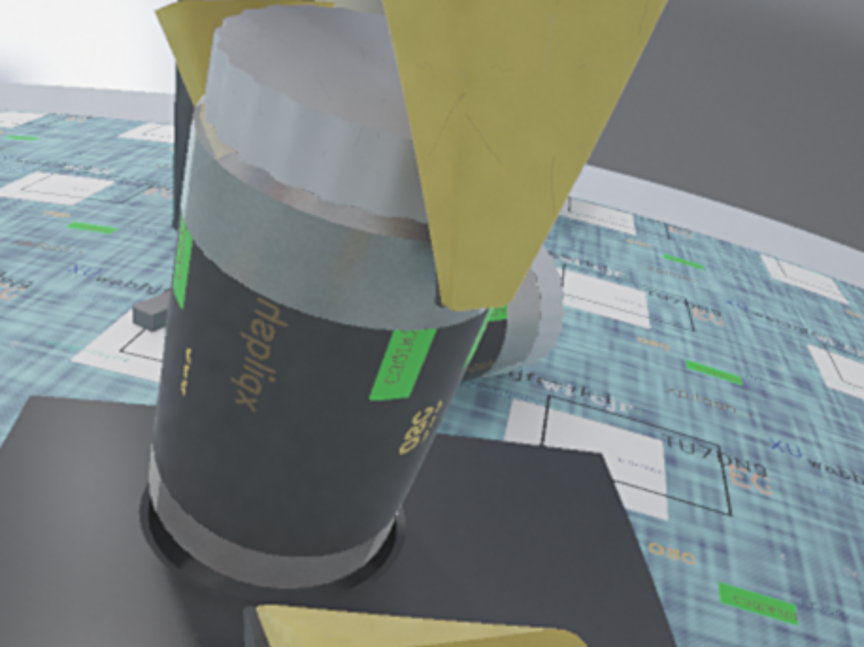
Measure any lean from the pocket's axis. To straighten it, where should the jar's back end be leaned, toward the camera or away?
It should be leaned away from the camera.

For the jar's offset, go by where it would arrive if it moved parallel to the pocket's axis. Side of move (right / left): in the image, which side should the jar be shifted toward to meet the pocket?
Right

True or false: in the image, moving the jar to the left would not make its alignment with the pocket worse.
False

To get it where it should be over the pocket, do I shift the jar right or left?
right

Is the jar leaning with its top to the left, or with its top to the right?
Top to the right
